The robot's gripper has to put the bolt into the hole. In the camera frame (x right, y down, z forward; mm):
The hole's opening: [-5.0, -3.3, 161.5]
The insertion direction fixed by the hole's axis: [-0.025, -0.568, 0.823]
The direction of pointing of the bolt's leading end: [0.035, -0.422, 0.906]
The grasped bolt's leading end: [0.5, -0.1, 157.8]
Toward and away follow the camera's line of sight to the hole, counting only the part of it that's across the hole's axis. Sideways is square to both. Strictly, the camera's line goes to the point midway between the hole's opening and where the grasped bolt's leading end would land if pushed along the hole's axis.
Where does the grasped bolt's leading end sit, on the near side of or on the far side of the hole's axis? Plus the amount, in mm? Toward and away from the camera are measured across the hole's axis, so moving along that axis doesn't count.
far side, 1 mm

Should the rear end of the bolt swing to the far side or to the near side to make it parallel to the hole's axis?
far side

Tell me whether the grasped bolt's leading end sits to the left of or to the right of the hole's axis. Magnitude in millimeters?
right, 5 mm

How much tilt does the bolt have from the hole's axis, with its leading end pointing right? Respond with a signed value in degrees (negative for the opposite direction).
3
